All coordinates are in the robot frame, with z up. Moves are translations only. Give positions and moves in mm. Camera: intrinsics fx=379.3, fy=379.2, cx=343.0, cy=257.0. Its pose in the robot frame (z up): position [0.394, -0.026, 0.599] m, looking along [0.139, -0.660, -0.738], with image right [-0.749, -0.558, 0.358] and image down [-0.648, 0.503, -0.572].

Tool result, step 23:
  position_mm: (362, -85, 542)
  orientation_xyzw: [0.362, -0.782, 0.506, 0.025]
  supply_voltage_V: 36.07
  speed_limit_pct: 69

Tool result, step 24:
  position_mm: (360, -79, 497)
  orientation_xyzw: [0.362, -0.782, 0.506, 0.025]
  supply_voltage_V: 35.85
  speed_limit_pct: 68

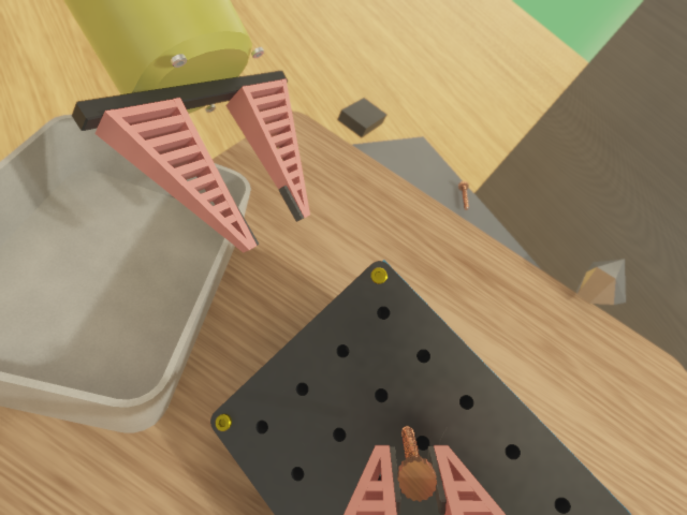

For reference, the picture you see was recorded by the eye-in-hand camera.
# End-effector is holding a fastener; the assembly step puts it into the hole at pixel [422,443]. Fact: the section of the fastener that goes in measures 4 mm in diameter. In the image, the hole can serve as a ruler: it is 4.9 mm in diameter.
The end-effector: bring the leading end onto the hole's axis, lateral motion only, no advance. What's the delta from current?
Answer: (-7, 1, 0)
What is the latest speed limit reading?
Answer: 68%
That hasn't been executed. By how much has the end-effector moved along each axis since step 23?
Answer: (-2, 6, -45)
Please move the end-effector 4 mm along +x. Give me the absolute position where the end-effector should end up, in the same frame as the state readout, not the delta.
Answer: (364, -79, 497)
